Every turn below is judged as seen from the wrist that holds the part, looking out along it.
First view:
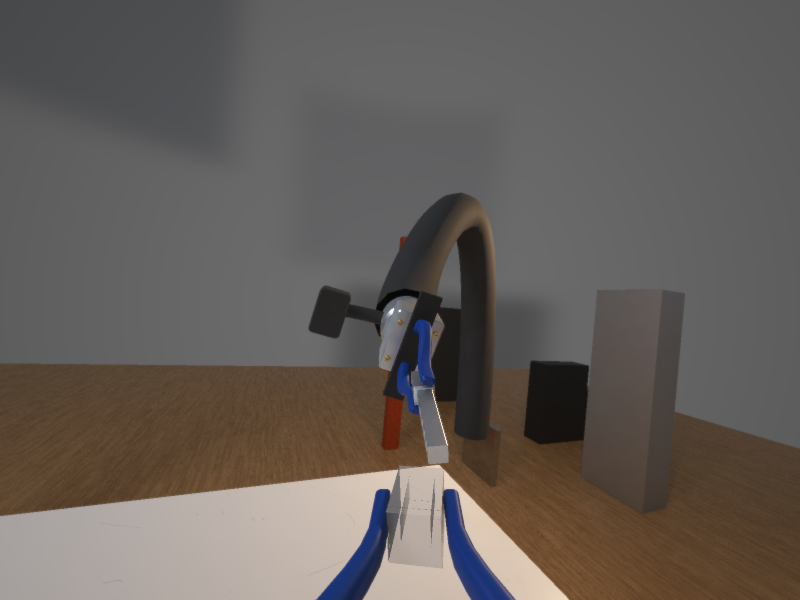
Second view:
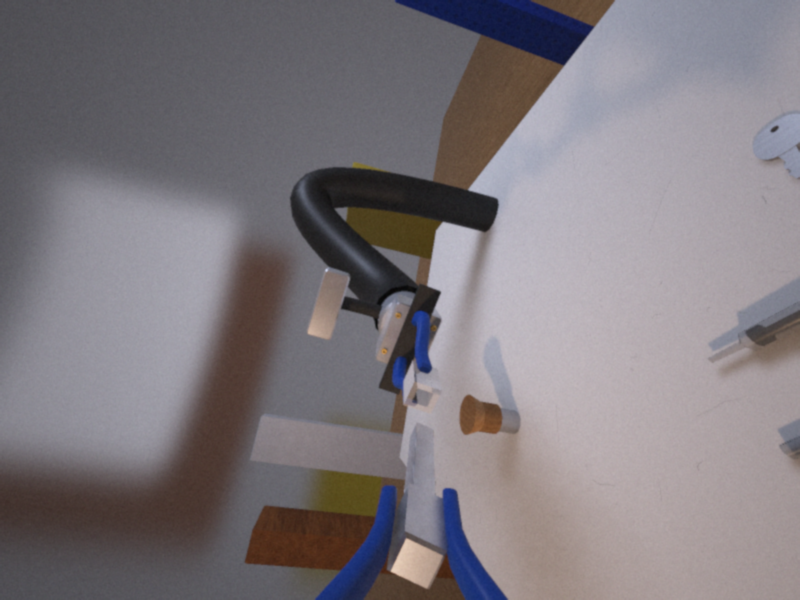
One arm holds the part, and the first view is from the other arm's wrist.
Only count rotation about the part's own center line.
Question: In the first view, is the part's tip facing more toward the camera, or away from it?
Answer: Toward
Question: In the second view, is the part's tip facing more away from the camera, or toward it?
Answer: Away
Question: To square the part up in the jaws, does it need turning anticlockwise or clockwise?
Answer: Anticlockwise
